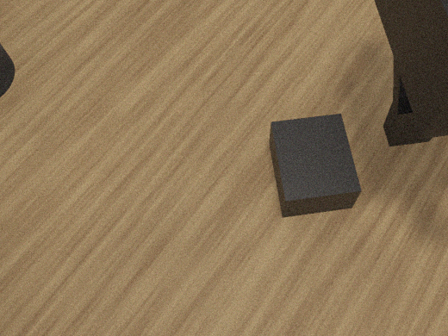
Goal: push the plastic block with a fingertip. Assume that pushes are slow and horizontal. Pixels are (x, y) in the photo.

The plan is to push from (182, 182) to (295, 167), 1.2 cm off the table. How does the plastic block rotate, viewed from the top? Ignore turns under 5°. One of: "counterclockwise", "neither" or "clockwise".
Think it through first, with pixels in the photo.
In the photo, it goes mostly right.
The center of mass is at (311, 165).
The push's line passes through the center of mass.
Pushing right, through the center of mass, slides it with almost no turn.
Answer: neither
